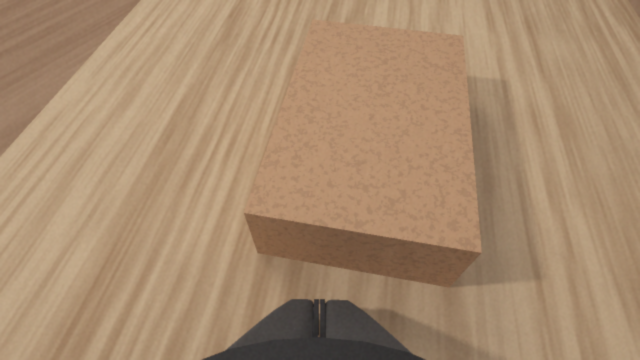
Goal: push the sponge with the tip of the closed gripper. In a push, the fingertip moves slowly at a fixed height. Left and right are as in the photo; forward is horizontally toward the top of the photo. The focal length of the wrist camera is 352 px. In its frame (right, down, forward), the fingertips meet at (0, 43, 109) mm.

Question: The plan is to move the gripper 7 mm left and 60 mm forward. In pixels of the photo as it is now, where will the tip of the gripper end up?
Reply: (301, 165)

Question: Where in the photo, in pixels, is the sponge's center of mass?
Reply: (370, 133)

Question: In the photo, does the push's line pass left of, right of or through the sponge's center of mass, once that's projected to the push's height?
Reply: Left of it

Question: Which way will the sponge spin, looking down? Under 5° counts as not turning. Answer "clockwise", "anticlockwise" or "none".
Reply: clockwise

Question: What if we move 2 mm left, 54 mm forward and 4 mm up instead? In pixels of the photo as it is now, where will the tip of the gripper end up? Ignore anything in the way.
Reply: (315, 171)
